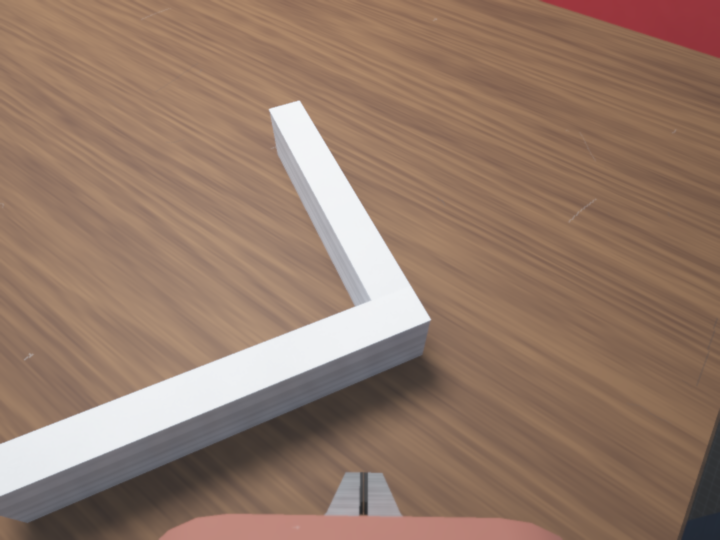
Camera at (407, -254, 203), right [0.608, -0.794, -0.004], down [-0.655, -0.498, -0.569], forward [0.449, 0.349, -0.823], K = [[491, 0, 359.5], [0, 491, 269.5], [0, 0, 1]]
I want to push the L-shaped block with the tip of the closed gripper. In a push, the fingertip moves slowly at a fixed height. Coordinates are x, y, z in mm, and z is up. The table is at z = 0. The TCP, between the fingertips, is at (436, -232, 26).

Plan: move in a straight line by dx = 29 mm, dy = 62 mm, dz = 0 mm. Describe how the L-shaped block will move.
It slides along with almost no turn.
